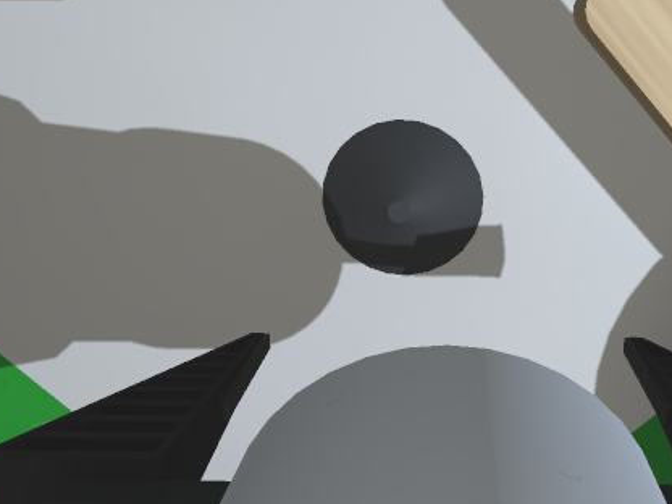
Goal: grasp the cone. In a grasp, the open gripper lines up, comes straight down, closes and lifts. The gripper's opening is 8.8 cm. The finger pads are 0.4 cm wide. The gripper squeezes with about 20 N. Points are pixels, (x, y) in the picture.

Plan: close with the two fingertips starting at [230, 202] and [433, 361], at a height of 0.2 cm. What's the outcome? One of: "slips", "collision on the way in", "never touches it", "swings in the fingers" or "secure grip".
never touches it
